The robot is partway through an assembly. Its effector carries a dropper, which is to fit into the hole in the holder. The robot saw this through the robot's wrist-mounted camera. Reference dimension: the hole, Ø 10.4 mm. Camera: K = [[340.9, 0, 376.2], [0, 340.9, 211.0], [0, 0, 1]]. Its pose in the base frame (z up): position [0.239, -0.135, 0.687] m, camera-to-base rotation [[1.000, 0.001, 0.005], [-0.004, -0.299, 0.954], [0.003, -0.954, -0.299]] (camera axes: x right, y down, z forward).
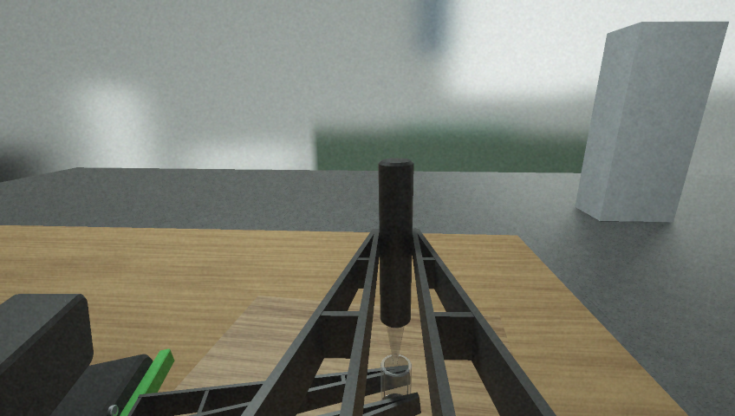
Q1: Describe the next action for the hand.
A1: It's lined up and straight, so push it straight in.
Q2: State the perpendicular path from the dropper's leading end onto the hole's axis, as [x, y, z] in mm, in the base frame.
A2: [0.4, -0.2, 0.0]
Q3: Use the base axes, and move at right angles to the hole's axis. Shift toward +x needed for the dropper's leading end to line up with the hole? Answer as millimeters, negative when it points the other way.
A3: 0
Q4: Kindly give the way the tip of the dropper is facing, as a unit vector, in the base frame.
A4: [0.02, 0.00, -1.00]
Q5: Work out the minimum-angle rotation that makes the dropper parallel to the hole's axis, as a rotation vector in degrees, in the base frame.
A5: [0, 0, 0]
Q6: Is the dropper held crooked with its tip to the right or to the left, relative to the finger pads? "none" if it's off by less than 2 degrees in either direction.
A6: none
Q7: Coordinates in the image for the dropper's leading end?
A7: [395, 363]
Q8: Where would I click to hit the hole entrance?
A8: [396, 364]
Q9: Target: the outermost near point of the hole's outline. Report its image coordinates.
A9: [396, 373]
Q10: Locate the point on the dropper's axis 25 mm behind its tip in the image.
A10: [395, 312]
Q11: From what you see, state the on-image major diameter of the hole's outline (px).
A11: 25 px
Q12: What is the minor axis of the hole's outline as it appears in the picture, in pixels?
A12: 18 px
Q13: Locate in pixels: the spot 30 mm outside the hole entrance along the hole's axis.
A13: [396, 301]
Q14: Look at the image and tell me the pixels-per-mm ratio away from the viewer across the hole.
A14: 1.7
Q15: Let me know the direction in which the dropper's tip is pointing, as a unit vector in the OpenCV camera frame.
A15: [0.01, 0.95, 0.30]
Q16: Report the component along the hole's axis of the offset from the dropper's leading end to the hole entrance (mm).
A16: 0 mm
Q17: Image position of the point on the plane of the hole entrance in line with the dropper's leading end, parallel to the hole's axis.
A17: [395, 364]
